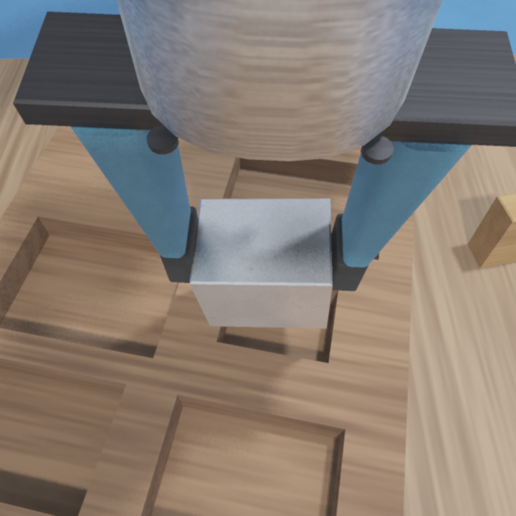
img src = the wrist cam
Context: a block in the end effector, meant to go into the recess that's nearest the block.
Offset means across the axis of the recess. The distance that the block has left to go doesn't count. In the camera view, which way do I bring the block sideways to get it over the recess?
To the right
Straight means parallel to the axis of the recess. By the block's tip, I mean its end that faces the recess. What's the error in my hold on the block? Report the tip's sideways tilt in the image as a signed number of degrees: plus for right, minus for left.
4°
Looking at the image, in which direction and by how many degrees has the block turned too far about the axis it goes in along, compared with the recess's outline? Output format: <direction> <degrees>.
counterclockwise 9
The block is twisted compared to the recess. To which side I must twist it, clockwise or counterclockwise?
Clockwise
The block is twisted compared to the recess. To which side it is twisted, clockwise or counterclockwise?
Counterclockwise
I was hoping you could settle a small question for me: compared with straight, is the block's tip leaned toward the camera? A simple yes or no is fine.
No
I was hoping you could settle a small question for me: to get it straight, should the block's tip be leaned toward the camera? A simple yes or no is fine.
Yes
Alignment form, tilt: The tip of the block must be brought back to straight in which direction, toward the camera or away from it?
The tip must be brought back 6° toward the camera.
